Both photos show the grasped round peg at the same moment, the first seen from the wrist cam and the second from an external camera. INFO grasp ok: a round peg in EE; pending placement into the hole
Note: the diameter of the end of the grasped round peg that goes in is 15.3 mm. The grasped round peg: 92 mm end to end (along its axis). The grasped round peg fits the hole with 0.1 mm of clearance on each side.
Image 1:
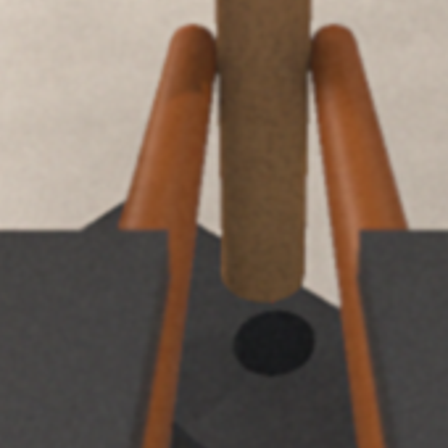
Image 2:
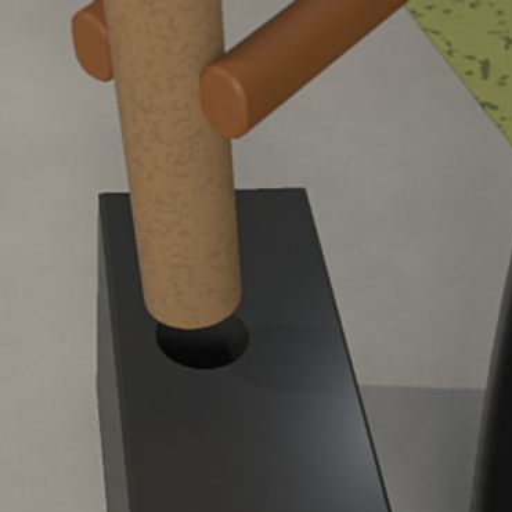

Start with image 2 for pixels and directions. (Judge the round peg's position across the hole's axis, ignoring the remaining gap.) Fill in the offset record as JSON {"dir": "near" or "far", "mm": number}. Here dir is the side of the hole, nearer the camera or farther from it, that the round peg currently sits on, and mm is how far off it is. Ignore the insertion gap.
{"dir": "near", "mm": 3.9}
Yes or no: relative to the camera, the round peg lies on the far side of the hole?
No
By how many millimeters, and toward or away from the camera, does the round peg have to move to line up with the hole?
3.9 mm away from the camera.
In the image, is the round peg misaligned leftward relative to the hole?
Yes
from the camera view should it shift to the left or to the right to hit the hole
to the right
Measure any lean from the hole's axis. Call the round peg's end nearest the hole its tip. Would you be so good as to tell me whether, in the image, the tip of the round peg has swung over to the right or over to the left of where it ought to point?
It has swung 7.4° over to the right.
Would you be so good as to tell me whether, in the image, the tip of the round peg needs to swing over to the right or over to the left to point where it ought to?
It needs to swing 7.4° over to the left.
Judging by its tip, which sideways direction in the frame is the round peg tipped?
Right
